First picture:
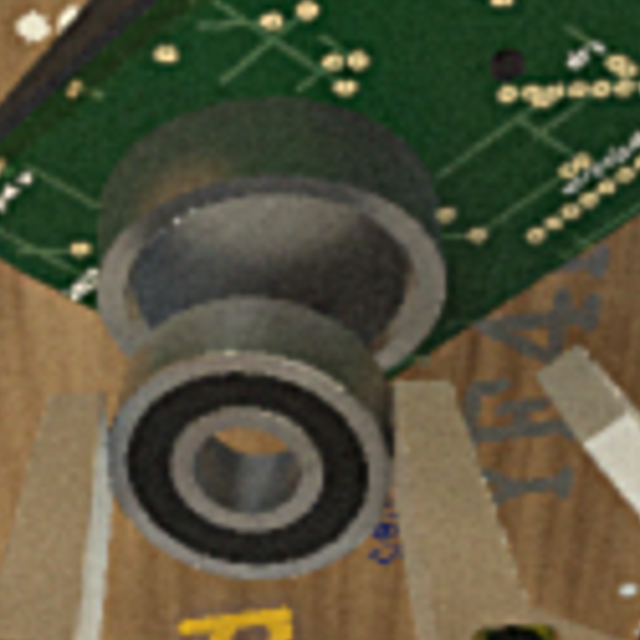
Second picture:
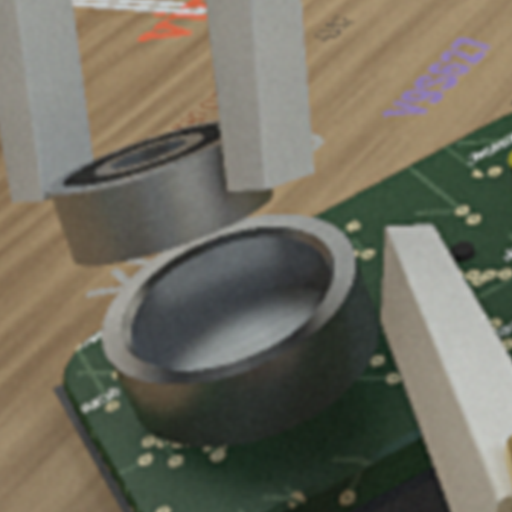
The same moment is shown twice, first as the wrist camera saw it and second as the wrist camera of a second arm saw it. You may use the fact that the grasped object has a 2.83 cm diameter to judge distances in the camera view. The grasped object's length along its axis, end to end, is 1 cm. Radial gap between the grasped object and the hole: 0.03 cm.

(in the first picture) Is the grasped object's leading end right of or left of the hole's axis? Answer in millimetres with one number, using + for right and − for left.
-1.9

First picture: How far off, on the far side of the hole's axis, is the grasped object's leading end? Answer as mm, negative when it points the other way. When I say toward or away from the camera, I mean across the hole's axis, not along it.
2.3

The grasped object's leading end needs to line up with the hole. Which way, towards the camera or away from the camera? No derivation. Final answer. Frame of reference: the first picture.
towards

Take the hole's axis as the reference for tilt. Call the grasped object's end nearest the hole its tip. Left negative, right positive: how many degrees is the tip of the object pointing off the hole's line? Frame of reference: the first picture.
7°

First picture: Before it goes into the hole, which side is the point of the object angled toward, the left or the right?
It's angled toward the right.

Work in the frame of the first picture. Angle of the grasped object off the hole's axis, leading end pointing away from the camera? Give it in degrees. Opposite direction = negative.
17

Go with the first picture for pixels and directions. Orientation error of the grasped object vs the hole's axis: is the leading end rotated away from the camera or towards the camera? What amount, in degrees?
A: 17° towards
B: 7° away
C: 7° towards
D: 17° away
D
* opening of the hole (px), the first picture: (271,295)
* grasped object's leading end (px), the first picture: (257,413)
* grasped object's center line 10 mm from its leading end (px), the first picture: (246,471)
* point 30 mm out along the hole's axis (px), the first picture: (281,530)
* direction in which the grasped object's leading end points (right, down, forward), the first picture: [0.12, -0.57, 0.81]
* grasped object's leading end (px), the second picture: (172,225)
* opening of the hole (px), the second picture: (226,295)
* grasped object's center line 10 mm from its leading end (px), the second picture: (148,154)
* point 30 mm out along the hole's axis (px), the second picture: (149,112)
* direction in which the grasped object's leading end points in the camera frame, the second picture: [0.33, 0.93, 0.18]
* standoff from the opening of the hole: 13.8 mm
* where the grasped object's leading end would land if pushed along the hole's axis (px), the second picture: (207,306)
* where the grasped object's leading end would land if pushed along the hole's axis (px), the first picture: (253,310)
